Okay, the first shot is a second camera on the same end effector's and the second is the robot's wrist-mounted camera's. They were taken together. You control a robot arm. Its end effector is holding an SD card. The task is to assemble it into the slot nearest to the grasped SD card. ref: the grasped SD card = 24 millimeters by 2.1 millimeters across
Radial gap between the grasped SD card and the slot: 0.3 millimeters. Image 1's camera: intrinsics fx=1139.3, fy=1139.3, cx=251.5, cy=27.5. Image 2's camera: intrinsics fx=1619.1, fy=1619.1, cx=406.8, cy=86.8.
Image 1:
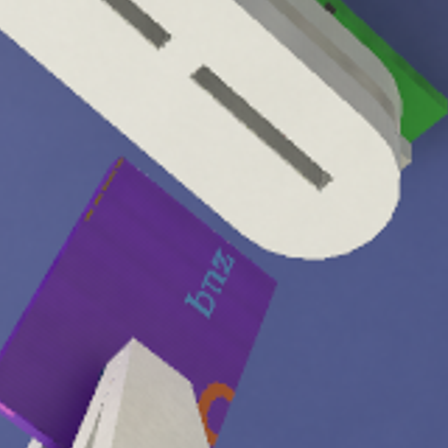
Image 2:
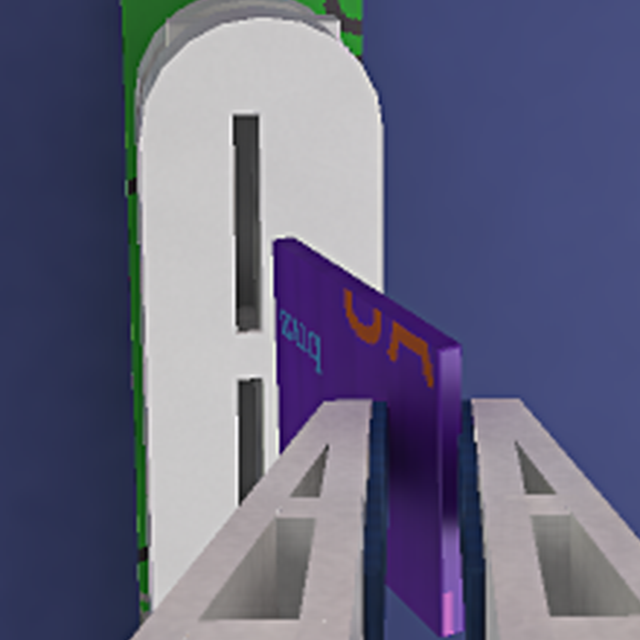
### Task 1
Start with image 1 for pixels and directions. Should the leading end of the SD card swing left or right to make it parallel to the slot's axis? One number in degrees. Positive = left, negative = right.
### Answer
8
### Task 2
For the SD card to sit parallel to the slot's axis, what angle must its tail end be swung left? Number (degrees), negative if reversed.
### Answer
-8
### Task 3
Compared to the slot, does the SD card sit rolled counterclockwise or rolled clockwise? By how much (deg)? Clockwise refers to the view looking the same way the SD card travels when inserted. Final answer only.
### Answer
counterclockwise, 1°
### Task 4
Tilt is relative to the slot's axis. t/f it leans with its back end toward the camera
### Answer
false
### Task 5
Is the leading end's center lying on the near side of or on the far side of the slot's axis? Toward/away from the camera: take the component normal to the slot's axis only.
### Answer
near side
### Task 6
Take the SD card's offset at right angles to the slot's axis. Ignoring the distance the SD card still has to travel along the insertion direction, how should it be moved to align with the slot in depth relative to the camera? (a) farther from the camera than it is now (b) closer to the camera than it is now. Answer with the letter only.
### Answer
a
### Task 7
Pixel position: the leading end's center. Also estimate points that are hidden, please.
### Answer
(196, 222)
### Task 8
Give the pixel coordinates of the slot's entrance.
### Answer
(263, 129)
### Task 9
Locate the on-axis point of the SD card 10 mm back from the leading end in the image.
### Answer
(164, 288)
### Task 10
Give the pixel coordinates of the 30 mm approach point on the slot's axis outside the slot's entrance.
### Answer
(231, 262)
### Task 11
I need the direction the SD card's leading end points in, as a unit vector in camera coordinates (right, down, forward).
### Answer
[0.31, -0.59, 0.74]
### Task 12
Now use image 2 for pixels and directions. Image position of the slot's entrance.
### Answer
(247, 224)
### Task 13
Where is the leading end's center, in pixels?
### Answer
(285, 359)
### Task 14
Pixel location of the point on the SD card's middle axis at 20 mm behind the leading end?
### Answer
(381, 437)
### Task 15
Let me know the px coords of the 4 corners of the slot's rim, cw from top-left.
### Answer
(233, 115), (258, 114), (261, 330), (236, 332)
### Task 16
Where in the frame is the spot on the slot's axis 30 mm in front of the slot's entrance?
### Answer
(278, 319)
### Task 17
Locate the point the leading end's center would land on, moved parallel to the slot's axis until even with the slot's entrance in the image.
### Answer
(257, 270)
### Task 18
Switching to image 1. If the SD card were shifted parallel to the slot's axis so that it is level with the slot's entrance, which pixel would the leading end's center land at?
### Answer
(230, 109)
